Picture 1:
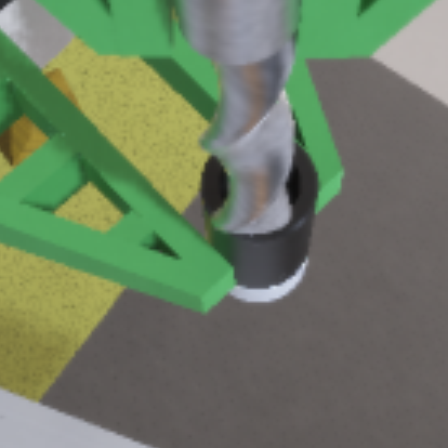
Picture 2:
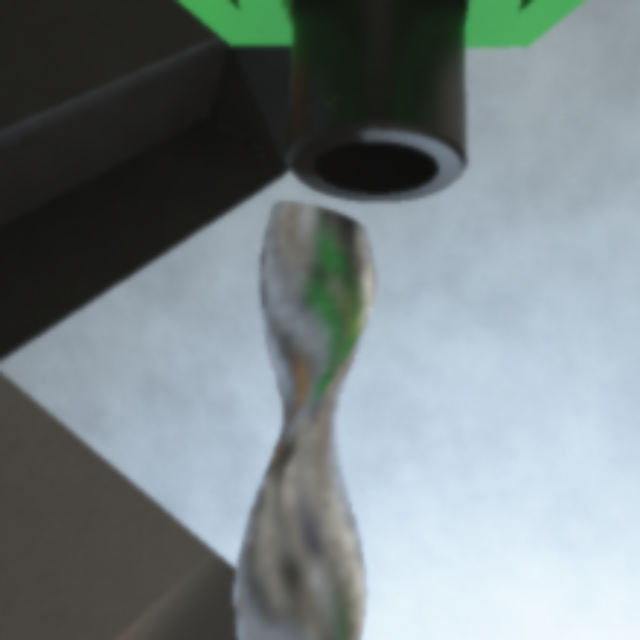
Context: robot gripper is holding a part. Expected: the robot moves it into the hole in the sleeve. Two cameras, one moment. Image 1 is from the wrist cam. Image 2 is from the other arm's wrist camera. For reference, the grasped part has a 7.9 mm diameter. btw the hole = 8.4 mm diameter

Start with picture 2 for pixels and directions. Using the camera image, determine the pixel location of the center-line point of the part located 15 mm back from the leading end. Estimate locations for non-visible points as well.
[309, 439]
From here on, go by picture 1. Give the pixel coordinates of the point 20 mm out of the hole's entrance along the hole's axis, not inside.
[261, 100]
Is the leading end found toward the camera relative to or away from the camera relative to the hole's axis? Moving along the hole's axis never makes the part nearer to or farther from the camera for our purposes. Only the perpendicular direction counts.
toward
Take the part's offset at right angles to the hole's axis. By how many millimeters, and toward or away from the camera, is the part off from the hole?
5 mm toward the camera.
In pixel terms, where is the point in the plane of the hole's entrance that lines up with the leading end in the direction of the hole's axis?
[250, 225]
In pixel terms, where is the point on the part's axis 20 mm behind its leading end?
[245, 137]
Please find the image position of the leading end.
[250, 217]
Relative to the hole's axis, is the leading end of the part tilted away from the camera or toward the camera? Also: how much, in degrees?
0°
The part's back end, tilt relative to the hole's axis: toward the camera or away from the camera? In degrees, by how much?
0°
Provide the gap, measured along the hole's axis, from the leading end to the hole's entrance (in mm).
3
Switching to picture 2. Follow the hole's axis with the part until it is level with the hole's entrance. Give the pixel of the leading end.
[322, 184]
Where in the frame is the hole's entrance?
[376, 169]
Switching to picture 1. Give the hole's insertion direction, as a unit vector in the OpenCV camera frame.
[0.02, 0.28, 0.96]
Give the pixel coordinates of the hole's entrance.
[259, 183]
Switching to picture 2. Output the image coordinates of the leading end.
[321, 219]
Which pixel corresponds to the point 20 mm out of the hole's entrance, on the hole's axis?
[371, 475]
